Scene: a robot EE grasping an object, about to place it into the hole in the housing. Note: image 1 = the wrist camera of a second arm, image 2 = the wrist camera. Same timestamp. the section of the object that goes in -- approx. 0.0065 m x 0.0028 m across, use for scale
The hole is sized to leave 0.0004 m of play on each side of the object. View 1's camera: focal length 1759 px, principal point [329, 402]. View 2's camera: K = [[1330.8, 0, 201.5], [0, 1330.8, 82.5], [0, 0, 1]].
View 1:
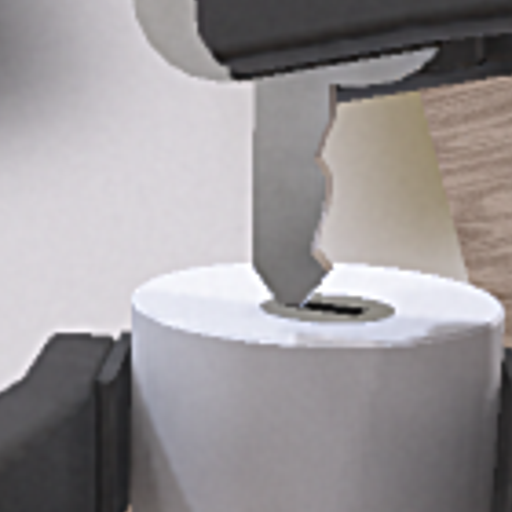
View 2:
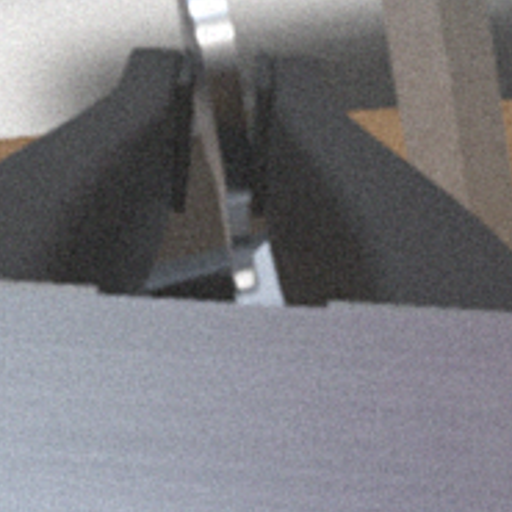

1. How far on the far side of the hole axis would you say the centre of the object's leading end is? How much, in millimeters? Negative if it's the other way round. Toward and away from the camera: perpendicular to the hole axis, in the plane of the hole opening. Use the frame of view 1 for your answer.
-11.3

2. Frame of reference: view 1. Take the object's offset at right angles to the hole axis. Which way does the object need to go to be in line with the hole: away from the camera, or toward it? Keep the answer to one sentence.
It needs to go away from the camera.

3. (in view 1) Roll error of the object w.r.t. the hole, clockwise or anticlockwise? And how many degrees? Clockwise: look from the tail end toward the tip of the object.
Anticlockwise, 12.1 deg

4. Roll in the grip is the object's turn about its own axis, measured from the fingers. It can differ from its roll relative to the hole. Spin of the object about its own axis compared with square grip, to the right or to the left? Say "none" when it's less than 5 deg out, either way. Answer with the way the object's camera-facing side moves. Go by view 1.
Right
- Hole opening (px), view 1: [327, 308]
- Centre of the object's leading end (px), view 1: [293, 302]
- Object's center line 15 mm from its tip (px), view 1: [295, 124]
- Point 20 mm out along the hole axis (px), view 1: [336, 87]
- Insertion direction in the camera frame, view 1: [-0.04, 0.96, 0.27]
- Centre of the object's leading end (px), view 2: [247, 291]
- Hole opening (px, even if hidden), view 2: [335, 290]
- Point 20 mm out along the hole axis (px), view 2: [315, 166]
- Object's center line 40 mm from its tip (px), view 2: [203, 19]
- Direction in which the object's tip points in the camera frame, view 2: [0.15, 0.89, 0.42]
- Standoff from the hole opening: 2.9 mm
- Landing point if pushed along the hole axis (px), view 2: [251, 308]
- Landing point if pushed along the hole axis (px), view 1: [292, 336]
